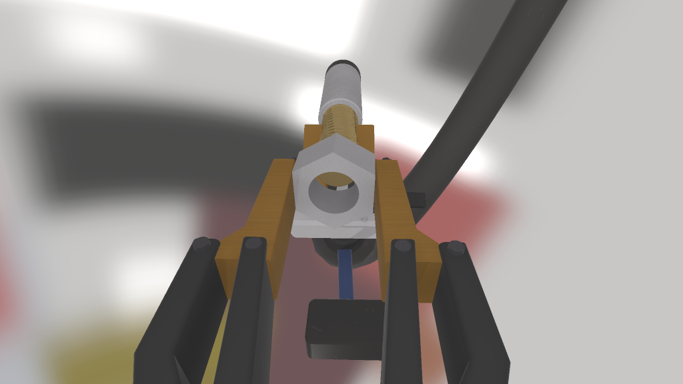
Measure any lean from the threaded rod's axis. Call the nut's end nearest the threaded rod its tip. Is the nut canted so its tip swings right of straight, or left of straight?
Right
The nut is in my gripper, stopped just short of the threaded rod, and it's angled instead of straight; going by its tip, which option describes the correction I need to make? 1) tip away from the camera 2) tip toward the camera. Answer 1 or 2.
2
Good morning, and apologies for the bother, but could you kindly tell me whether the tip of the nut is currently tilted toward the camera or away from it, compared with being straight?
Away
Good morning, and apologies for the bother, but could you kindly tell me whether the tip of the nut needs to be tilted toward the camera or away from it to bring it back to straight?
Toward
